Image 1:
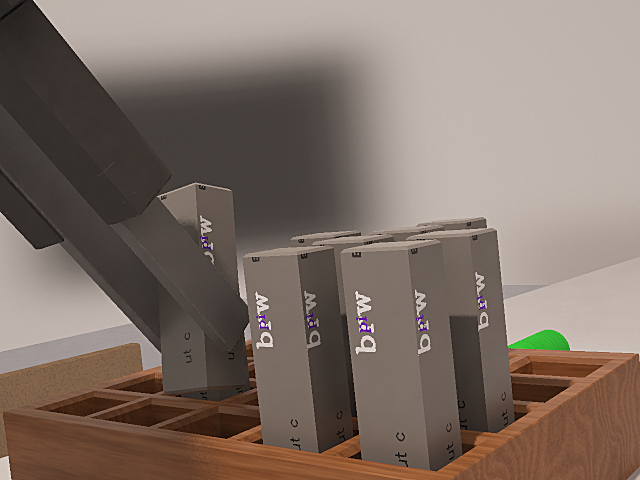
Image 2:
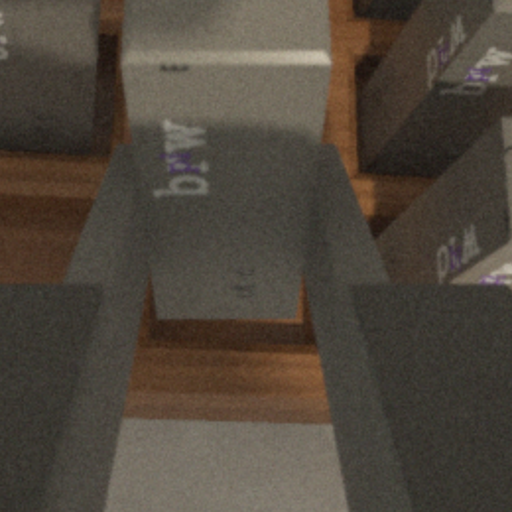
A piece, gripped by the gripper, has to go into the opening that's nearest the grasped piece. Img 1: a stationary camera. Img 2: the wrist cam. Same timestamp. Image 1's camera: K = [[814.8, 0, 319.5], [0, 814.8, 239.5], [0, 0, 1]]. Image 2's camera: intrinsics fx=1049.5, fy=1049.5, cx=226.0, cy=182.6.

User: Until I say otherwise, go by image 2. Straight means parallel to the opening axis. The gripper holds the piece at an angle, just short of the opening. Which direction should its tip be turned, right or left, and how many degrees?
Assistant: Left, 8 degrees
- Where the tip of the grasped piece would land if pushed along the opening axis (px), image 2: [217, 287]
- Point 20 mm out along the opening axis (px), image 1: [215, 364]
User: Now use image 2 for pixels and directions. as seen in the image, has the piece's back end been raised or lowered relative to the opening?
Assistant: it's been raised.
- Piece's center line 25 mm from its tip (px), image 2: [226, 200]
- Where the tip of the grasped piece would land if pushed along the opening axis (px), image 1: [208, 422]
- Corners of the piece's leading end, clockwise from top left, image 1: [167, 394], [207, 389], [241, 387], [201, 392]
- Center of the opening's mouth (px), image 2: [236, 270]
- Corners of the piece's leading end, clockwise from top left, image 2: [166, 232], [286, 232], [289, 315], [163, 315]
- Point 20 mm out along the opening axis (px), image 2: [255, 241]
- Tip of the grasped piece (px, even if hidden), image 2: [226, 273]
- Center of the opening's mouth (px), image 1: [222, 420]
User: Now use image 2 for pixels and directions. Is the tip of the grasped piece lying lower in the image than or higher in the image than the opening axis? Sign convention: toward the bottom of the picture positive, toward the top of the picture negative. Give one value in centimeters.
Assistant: 0.33
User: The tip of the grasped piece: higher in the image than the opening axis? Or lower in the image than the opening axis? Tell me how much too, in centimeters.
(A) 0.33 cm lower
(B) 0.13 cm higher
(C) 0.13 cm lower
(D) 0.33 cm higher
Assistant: A
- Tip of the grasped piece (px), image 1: [204, 390]
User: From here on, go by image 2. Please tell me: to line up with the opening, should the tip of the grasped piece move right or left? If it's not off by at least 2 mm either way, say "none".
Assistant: Right
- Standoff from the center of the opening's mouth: 1.12 cm
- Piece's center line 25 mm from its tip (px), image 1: [200, 319]
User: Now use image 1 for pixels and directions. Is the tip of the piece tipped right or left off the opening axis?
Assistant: Left
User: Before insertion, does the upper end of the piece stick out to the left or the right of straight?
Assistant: right
